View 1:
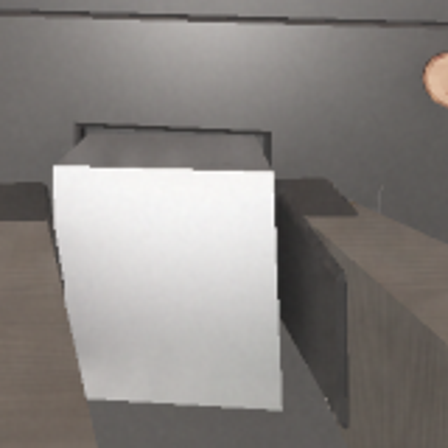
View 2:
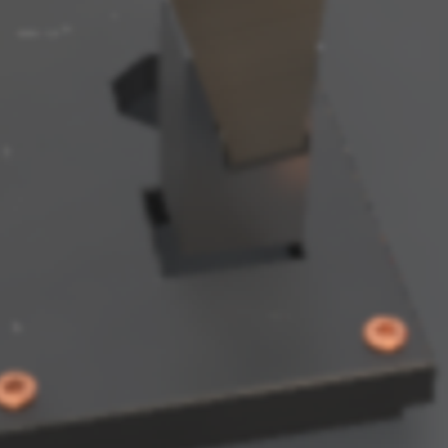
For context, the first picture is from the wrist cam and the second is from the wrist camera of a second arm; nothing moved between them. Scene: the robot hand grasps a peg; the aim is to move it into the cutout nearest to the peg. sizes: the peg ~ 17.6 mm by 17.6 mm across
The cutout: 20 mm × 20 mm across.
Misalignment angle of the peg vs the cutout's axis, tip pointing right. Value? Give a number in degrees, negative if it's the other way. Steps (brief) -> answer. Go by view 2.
Tip at (229, 209)
10 mm back along its center line: (231, 154)
If it were straight, that would be at (227, 154)
The difference has a component of 4.0 px right
At about 7.12 px/mm, that's 4.0 / 7.12 = 0.6 mm
Its rear end leans asin(0.6 / 10) = 3° that way, so its tip points left
Final answer: -3
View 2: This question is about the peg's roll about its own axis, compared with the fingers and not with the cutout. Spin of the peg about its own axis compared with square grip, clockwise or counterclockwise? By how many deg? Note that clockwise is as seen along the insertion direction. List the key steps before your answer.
Across its tip, its midline runs from (169, 216) to (288, 202)
Square in the fingers, that would run from (169, 217) to (287, 202)
So it's rolled about 1° clockwise
Final answer: Clockwise, 1°
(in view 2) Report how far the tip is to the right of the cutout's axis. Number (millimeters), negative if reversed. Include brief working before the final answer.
Tip at (229, 209), cutout at (221, 221)
Gap along the axis ≈ 2.3 mm
Pushed straight in, it lands at (229, 221)
Its miss has a component of 8.3 px right
Scale that way ≈ 6.9 px/mm
Offset = 8.3 / 6.9 = 1.2 mm
Final answer: 1.2
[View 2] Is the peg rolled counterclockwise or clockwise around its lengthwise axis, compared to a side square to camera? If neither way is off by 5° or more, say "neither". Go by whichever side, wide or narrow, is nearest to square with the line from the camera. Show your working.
Across its tip, its midline runs from (169, 216) to (288, 202)
Square to the camera, that would run from (168, 206) to (289, 212)
So it's rolled about 14° counterclockwise
Final answer: Counterclockwise
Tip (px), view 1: (173, 221)
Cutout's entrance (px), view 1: (171, 228)
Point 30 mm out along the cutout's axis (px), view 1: (159, 305)
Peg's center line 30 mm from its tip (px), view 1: (165, 276)
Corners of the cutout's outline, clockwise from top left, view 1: (79, 127), (266, 136), (269, 334), (77, 319)
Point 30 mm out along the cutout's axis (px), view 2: (216, 49)
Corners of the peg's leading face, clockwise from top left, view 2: (158, 178), (273, 166), (303, 241), (181, 255)
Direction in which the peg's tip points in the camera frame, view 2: [-0.04, 0.78, 0.62]
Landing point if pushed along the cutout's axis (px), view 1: (174, 217)
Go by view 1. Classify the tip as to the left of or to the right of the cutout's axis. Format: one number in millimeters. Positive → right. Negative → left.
0.3
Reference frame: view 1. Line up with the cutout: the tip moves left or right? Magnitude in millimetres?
Left, 0.3 mm
